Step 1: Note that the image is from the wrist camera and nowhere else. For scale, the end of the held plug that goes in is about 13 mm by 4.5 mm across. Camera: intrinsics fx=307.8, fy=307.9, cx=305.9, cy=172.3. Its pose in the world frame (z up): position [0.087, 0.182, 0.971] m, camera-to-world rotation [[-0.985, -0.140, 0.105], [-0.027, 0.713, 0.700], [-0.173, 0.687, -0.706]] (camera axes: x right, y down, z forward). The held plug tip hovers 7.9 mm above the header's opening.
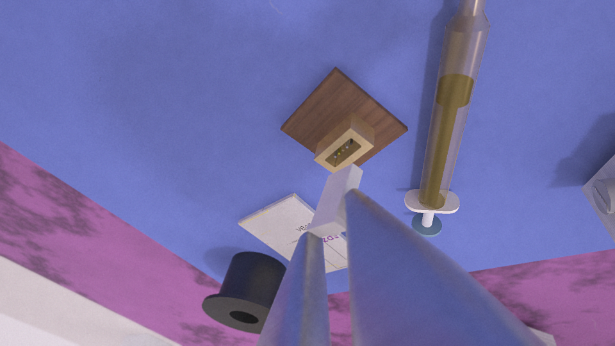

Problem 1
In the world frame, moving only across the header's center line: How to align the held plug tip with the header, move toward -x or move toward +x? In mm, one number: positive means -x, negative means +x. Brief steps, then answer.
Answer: Move to the right ≈ -1.7 mm, along [-1.00, -0.02, 0.00]
Move away from the viewer ≈ -1.1 mm, along [-0.02, 1.00, 0.00]
x: -1.7 × -1.0 + -1.1 × -0.02 = 1.7 mm
Answer: -1.7
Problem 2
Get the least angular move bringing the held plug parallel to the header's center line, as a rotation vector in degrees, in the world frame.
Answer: [13, -9, 0]
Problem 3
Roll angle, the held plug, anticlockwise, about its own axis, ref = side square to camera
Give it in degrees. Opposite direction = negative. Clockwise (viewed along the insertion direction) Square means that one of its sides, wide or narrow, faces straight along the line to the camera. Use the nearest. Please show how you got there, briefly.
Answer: Across its tip, its midline runs from [339, 169] to [350, 176]
Square to the camera, that would run from [338, 170] to [352, 175]
So it's rolled about 29° clockwise
Answer: -29
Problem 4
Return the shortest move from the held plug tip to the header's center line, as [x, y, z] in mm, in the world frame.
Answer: [1.7, -1.1, 0.0]
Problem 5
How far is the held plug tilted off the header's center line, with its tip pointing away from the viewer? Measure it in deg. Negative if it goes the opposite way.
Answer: -13
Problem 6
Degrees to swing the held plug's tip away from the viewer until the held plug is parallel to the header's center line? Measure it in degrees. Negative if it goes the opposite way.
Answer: 13
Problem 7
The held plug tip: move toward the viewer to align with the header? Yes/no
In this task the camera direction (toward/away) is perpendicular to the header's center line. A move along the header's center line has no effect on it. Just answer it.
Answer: yes
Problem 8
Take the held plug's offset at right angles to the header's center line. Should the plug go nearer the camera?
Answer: Yes
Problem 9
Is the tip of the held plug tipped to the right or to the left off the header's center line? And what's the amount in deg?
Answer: right, 10°
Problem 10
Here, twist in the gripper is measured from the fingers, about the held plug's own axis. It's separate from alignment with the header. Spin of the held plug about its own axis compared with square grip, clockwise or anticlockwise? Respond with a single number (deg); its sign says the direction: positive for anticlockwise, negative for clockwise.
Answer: 0
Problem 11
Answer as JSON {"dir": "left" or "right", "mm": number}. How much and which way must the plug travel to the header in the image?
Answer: {"dir": "left", "mm": 1.7}
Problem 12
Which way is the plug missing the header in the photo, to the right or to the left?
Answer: It's missing it to the right.
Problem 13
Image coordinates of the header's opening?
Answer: [342, 153]
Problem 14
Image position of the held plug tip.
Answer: [345, 172]
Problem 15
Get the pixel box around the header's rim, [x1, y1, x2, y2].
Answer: [324, 137, 362, 167]
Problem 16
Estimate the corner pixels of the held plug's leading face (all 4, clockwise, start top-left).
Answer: [328, 175], [352, 162], [364, 170], [338, 182]
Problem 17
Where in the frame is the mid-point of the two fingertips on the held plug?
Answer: [332, 217]
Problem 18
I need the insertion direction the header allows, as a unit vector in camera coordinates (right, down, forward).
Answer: [0.17, -0.69, 0.71]
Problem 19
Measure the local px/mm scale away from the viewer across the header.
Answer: 2.3
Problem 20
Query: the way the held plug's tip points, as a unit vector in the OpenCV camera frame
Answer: [0.33, -0.79, 0.51]
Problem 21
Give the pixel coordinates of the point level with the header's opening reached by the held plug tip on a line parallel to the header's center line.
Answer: [347, 156]
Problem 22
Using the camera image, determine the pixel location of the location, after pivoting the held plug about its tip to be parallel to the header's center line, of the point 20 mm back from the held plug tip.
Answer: [339, 223]
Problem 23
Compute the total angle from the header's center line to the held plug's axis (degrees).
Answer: 16°
